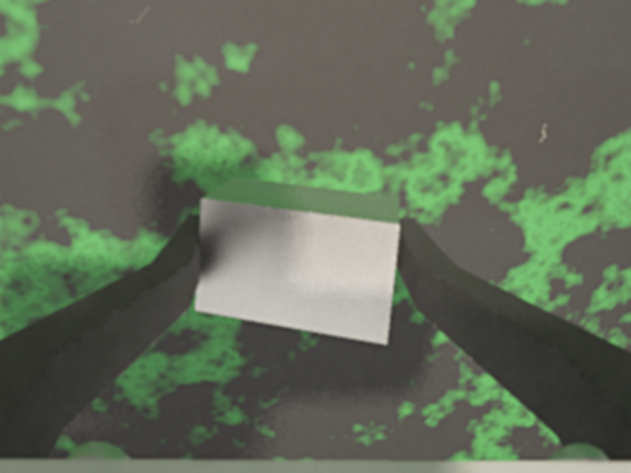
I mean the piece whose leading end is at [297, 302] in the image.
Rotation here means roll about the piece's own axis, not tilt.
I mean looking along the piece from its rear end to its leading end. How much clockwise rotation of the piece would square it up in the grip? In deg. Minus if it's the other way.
-12
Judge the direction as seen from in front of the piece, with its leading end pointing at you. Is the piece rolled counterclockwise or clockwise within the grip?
Counterclockwise
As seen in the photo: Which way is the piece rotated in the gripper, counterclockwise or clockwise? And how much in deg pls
12° clockwise
